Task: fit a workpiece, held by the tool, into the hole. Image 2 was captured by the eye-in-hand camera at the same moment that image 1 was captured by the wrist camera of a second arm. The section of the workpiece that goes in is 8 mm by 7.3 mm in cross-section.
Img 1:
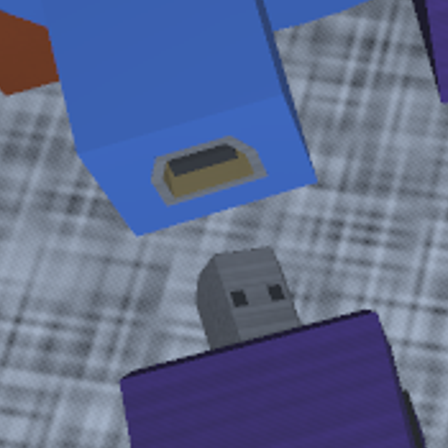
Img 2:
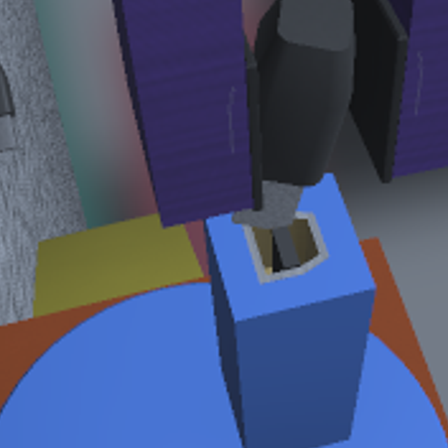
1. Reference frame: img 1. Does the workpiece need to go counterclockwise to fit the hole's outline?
Yes

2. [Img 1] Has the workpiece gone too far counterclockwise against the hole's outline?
No

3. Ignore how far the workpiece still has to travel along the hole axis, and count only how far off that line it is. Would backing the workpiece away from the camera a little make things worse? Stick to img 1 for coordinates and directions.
Yes

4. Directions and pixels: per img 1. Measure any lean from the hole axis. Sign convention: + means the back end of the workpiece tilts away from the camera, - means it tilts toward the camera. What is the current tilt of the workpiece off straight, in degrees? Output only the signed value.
-9.3

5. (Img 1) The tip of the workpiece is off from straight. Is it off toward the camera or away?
away

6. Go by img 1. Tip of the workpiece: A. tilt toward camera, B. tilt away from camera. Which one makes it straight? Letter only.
A
